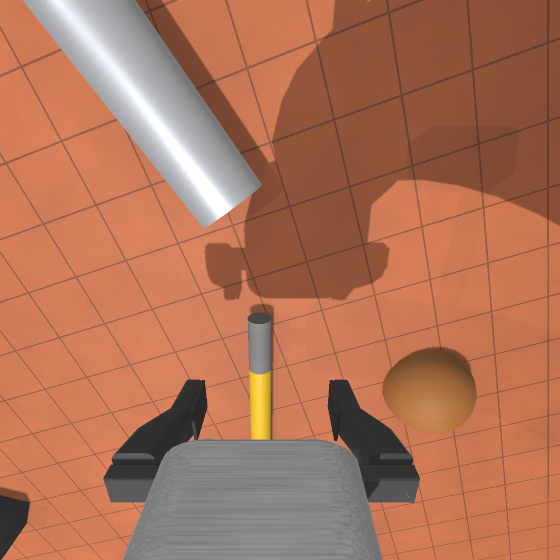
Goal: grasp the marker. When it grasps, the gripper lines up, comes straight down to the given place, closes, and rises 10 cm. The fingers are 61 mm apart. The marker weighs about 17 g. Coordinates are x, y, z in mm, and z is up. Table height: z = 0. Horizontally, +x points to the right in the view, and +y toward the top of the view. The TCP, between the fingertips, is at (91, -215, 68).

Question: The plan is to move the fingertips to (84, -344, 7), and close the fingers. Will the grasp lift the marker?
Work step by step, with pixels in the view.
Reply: Open fingertips: (228, 462) and (301, 462)
Their height above the table: 7 mm
Way in: clear.
The fingers overlap it by 9 mm from their tips.
Width at the pads: 15 mm
Once gripped, the pads press on it head-on.
Weight: about 17 g
Center of mass: (260, 399), 67 mm horizontally from the middle of where it's gripped
The pads can hold that.
Answer: Yes

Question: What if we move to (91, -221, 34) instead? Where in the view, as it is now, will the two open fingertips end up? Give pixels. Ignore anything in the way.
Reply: (219, 360) and (319, 360)

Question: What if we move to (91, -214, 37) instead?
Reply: (217, 354) and (321, 354)

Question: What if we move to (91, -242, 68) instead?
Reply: (210, 432) and (325, 432)

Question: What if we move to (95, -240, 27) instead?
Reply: (229, 378) and (322, 378)
